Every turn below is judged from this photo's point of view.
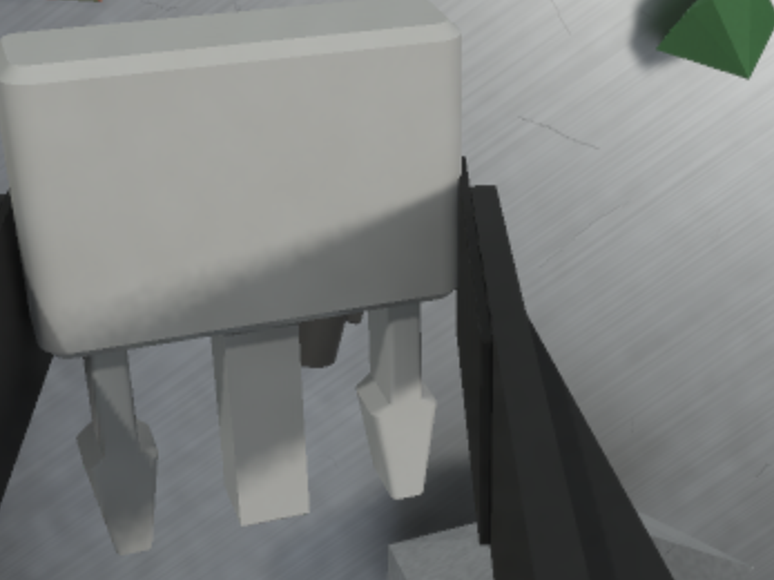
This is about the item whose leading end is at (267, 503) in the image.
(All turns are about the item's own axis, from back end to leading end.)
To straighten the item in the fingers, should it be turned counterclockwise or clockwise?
clockwise

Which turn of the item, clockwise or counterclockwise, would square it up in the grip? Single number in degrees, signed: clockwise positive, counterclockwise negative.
17
